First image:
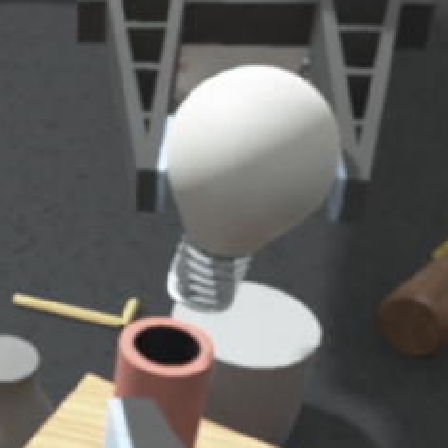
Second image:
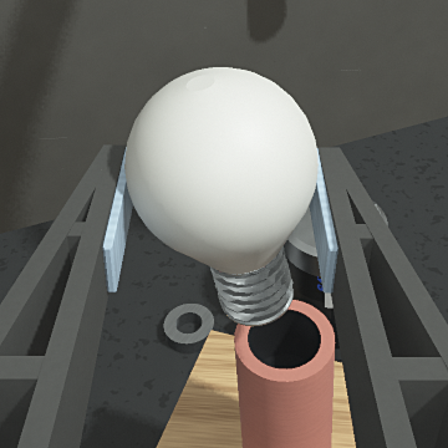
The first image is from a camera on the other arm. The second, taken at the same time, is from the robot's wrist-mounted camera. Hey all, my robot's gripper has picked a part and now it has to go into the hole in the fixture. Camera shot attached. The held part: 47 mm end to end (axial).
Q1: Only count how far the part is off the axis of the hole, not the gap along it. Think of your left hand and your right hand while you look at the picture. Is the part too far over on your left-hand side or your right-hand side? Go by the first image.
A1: It's too far over on the right-hand side.
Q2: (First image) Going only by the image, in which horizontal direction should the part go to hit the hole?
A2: Leftward
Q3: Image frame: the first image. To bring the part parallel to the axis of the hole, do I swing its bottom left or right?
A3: right
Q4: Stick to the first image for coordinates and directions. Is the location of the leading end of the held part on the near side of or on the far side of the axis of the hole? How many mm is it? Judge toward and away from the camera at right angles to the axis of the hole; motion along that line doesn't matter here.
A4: 1.6 mm to the far side
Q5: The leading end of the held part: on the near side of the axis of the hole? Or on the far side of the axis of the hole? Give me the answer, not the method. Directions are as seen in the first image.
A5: far side
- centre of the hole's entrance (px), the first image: (166, 345)
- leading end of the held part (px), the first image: (199, 294)
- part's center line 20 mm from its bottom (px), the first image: (230, 210)
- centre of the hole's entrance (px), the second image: (284, 337)
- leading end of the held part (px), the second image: (257, 297)
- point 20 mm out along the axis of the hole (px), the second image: (282, 263)
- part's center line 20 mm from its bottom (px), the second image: (236, 218)
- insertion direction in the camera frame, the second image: [0.05, 0.86, 0.50]
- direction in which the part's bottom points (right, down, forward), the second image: [0.20, 0.84, 0.51]
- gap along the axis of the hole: 12.9 mm
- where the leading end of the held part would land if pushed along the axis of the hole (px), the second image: (260, 344)
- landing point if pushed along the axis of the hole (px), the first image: (190, 344)
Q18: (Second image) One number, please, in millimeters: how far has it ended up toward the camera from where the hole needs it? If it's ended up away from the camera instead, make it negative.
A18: +1.5 mm
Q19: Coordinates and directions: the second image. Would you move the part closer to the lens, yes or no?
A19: No
